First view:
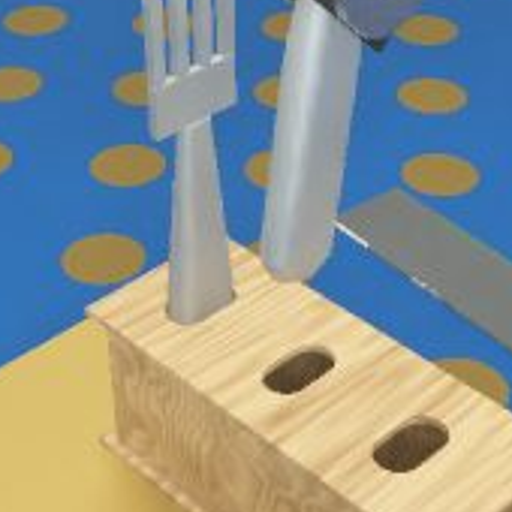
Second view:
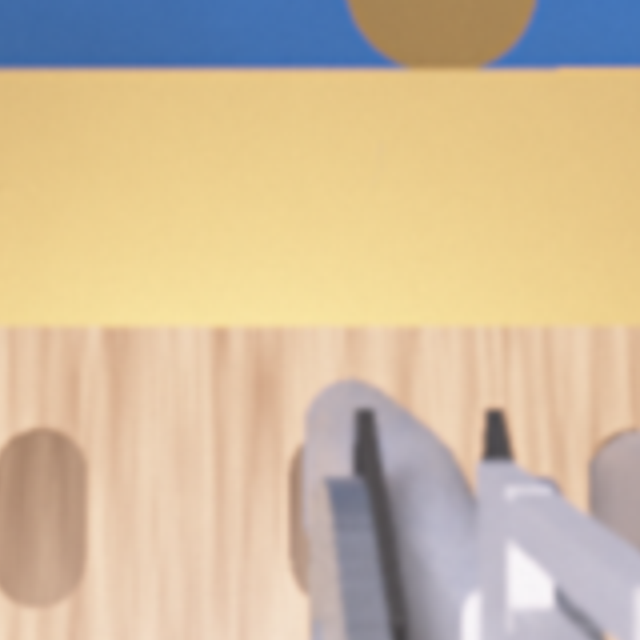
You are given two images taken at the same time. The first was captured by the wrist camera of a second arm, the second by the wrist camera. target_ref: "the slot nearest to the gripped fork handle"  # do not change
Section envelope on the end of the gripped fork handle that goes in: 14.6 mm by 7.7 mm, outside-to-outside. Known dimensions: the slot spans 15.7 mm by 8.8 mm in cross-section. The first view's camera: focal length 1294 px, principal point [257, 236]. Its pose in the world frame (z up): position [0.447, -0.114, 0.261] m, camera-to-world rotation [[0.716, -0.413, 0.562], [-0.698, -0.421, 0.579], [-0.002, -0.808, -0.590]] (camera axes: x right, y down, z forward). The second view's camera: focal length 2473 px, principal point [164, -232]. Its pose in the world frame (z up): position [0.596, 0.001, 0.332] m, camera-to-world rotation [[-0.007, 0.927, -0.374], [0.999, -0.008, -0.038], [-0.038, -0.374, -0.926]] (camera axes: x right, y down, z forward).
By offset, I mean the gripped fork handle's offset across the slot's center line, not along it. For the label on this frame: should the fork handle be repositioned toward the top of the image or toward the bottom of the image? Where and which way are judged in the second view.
Bottom

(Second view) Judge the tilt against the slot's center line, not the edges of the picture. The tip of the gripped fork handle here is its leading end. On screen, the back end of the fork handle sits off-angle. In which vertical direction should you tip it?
Up

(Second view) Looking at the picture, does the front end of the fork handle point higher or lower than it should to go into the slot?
higher

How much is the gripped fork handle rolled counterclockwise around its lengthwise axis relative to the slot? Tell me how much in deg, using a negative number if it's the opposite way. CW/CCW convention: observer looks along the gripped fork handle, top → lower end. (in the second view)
0.0

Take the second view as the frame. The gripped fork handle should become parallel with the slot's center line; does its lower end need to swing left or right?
Right

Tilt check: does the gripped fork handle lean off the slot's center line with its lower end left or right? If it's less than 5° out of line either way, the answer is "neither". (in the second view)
neither
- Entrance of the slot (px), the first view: [298, 368]
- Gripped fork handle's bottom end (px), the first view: [292, 274]
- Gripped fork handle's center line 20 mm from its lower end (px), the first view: [307, 166]
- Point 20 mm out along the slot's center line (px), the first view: [300, 282]
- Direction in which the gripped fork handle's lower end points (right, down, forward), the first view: [-0.11, 0.91, 0.41]
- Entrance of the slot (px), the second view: [337, 518]
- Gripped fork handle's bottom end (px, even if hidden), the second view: [346, 466]
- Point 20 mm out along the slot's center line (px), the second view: [344, 495]
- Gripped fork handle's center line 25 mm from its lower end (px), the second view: [382, 509]
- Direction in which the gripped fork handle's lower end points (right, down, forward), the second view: [-0.03, 0.16, 0.99]
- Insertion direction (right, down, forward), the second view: [0.04, 0.37, 0.93]
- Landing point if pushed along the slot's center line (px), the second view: [339, 495]
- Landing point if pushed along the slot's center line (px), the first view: [290, 373]

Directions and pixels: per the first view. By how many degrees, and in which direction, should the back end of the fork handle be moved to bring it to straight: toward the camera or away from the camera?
12.1°, toward the camera

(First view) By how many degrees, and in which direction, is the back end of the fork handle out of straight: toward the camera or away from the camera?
12.1°, away from the camera

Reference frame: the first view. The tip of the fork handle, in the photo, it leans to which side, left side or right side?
left

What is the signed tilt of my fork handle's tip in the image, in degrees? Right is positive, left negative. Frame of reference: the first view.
-6.1°
